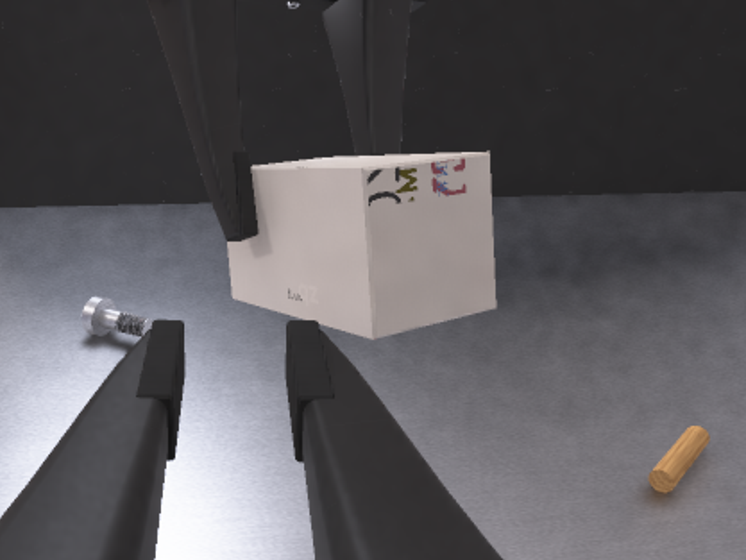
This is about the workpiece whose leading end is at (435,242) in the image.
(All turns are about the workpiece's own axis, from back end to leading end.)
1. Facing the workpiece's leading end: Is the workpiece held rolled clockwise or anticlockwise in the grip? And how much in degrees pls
Anticlockwise, 6°
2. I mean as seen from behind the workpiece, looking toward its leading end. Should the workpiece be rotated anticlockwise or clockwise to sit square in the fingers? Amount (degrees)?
Anticlockwise, 6°
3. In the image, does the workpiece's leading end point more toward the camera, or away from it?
Toward
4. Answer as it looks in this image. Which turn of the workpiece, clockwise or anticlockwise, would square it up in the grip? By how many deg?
Clockwise, 6°
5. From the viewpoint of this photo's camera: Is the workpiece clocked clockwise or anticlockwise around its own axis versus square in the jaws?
Anticlockwise
